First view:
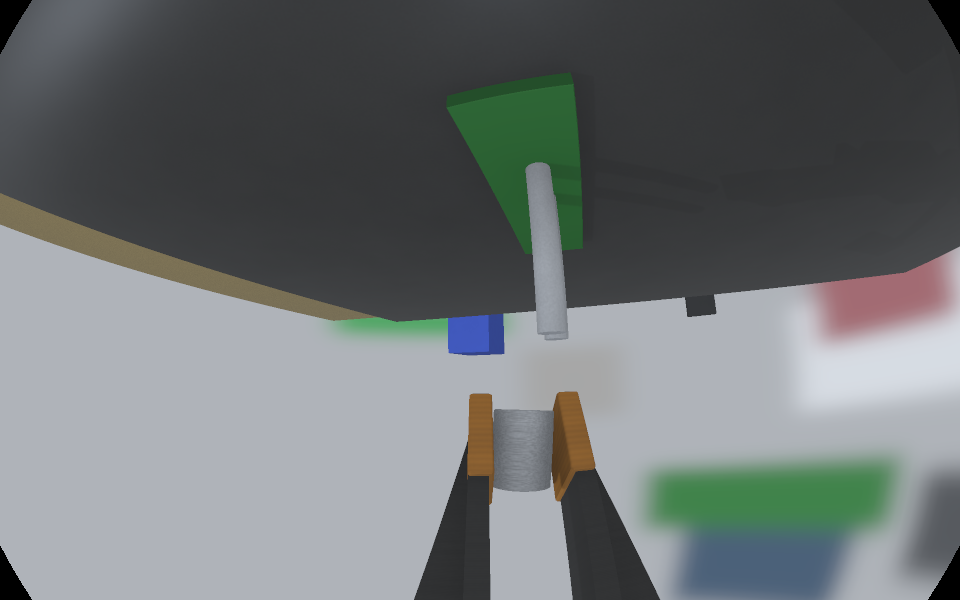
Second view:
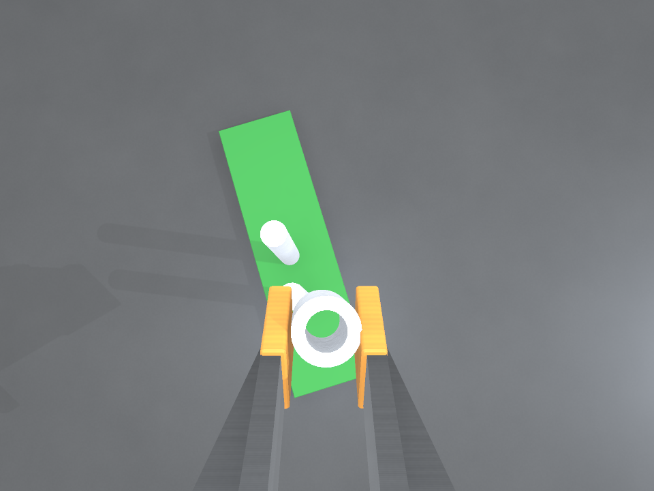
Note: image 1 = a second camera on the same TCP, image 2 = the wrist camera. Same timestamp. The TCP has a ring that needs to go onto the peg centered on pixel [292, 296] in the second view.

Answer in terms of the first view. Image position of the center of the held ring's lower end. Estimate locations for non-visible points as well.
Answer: x=523, y=410
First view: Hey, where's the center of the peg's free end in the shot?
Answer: x=551, y=333
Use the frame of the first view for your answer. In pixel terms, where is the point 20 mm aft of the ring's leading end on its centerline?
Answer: x=520, y=479
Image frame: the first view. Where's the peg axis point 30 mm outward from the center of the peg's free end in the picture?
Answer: x=554, y=429
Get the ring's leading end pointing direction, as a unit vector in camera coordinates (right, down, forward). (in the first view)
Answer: [0.06, -0.94, 0.33]
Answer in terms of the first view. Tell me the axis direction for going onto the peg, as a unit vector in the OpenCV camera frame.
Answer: [-0.02, -0.98, 0.21]
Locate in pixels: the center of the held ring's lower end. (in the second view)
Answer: x=321, y=319
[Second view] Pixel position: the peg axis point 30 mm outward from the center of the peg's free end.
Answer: x=282, y=292
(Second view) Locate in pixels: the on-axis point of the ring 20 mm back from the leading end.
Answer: x=326, y=330
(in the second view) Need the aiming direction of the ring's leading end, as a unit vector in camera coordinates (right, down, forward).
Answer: [-0.06, 0.02, 1.00]
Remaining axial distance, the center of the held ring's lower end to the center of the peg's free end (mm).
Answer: 23 mm
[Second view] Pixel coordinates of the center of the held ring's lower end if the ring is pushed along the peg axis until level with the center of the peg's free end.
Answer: x=323, y=318
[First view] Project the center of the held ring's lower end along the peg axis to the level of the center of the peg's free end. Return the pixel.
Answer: x=521, y=331
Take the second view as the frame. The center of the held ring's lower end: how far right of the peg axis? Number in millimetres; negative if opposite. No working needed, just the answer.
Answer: 10
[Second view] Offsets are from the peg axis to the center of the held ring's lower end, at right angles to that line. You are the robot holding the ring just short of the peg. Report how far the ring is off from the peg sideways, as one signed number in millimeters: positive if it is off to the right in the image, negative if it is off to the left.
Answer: +10 mm
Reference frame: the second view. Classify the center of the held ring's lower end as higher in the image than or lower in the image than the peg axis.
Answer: lower
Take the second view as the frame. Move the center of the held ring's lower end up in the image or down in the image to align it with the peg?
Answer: up
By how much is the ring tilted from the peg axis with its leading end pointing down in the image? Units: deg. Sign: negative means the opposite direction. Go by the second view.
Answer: -7
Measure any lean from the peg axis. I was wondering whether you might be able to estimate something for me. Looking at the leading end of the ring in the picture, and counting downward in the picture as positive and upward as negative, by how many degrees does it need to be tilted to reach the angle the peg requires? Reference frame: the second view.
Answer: +7°
